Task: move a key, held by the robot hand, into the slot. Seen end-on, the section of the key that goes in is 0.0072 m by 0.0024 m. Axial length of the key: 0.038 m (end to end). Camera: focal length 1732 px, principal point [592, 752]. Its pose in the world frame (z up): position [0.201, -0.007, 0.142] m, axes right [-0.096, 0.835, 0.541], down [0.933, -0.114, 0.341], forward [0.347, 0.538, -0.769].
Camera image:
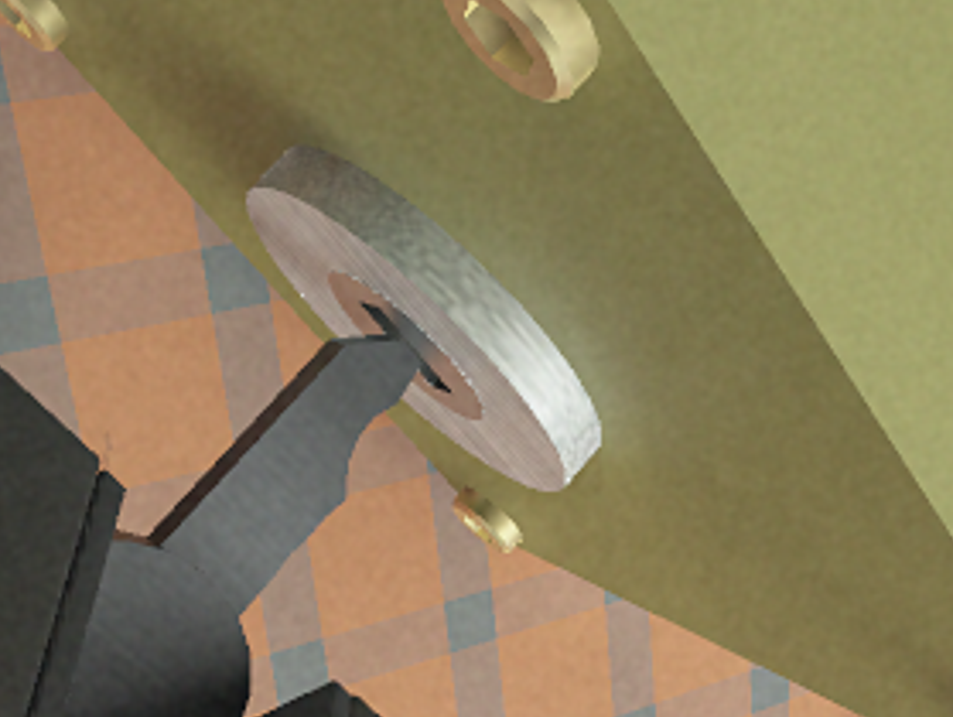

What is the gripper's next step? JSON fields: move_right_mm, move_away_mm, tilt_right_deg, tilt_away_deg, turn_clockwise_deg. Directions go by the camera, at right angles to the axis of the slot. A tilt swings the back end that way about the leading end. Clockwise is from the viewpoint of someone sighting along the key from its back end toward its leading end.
{"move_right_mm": 0.1, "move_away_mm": -0.1, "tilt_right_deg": 0, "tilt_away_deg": 0, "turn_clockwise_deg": 0}

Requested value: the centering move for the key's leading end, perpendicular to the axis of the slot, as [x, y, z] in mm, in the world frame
[0.0, 0.0, 0.2]

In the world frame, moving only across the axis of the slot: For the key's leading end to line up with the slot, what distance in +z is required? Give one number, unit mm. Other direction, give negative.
0.2

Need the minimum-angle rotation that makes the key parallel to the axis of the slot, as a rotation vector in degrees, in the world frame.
[0, 0, 0]

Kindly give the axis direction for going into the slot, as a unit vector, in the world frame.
[-0.72, 0.69, 0.00]

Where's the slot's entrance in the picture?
[406, 347]

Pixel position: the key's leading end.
[403, 348]

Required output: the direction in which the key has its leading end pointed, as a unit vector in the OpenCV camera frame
[0.65, -0.75, 0.12]

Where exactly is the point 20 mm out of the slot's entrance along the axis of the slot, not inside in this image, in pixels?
[198, 577]

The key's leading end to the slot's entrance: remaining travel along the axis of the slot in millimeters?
0.2 mm

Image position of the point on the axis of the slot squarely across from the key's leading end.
[405, 349]

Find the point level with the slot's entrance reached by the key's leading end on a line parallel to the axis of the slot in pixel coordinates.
[405, 346]

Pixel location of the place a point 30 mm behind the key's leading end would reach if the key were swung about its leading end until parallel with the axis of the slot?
[87, 697]

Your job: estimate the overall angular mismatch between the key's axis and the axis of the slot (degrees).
0.3°
